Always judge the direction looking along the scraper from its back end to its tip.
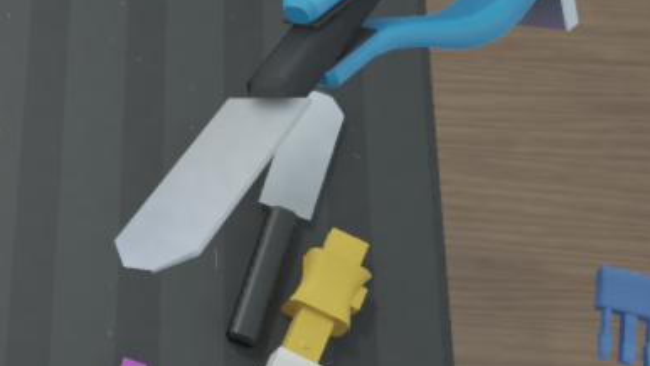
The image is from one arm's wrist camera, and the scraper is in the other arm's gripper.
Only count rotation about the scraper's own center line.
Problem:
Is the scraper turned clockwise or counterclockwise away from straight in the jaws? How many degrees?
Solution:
2° clockwise
